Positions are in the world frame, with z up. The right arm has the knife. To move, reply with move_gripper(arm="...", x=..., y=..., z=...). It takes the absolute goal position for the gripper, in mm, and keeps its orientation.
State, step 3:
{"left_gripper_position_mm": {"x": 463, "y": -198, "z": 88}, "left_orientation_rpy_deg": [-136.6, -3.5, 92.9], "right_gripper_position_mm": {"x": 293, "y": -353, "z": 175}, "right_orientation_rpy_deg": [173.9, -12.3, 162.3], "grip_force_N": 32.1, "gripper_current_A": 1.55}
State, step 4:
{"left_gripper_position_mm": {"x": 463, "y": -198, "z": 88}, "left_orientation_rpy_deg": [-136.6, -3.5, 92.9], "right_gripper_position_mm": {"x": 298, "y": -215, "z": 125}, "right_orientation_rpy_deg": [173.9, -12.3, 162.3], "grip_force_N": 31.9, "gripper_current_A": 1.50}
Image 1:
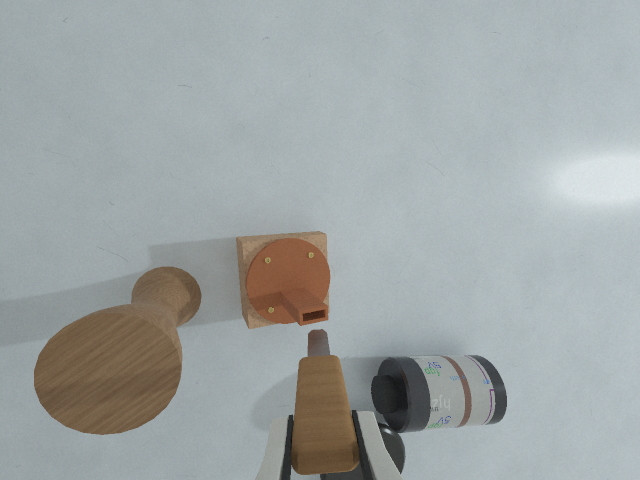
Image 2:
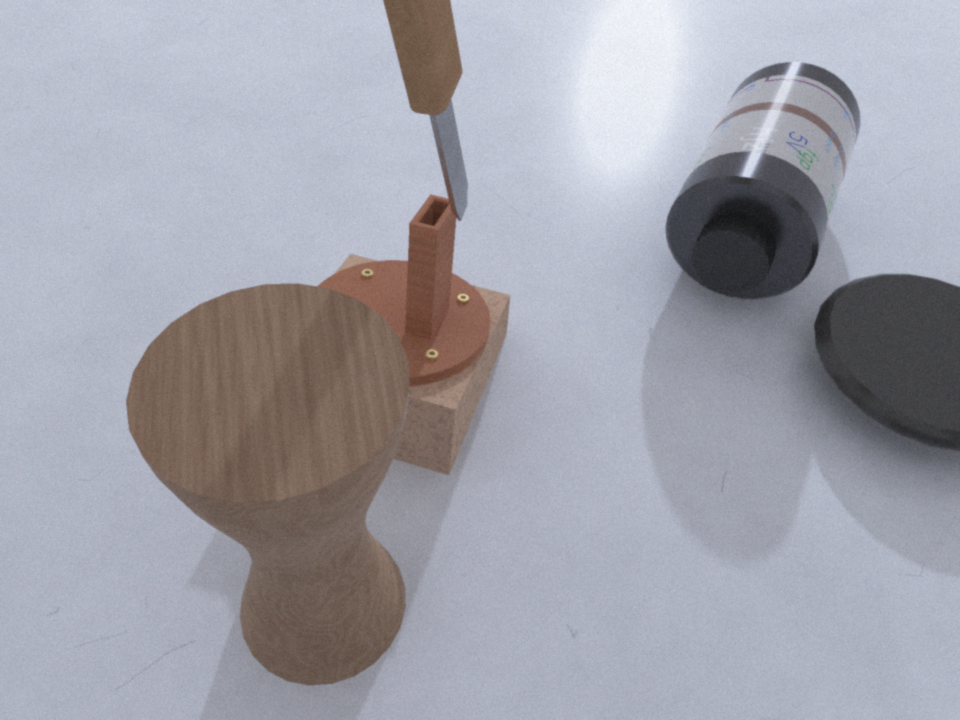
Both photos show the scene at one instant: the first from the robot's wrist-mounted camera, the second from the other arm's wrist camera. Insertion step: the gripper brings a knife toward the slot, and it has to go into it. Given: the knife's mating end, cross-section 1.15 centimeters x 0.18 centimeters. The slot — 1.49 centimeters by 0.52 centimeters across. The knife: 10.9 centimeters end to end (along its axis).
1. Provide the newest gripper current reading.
1.50 A

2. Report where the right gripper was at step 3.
{"x": 293, "y": -353, "z": 175}

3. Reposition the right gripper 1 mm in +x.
move_gripper(arm="right", x=299, y=-215, z=125)
